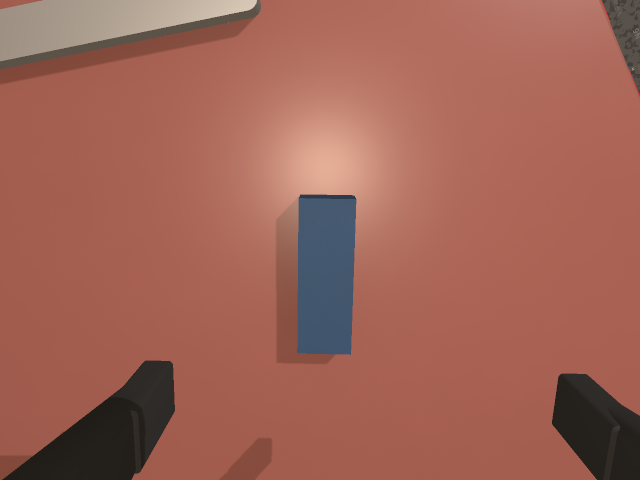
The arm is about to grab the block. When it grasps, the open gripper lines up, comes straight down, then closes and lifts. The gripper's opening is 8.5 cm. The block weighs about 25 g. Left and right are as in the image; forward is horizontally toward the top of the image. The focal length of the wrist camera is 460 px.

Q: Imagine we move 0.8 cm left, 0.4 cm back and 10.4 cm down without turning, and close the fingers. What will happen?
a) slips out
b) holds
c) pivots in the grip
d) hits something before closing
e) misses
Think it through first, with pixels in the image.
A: Open fingertips: (231, 274) and (421, 280)
Their height above the table: 1.3 cm
Way in: clear.
The fingers overlap it by 0.3 cm from their tips.
Width at the pads: 2.4 cm
Once gripped, the pads press on it head-on.
Weight: about 25 g
Center of mass: (325, 274), 0.0 cm horizontally from the middle of where it's gripped
The pads can hold that.
Answer: b

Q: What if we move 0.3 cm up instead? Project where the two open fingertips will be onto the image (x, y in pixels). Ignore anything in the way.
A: (169, 394) and (561, 407)

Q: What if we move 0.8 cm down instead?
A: (184, 370) and (538, 381)

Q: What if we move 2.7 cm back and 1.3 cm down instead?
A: (197, 456) and (519, 467)

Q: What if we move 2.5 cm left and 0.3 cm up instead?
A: (55, 394) and (444, 406)

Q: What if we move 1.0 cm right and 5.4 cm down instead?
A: (254, 305) and (506, 313)
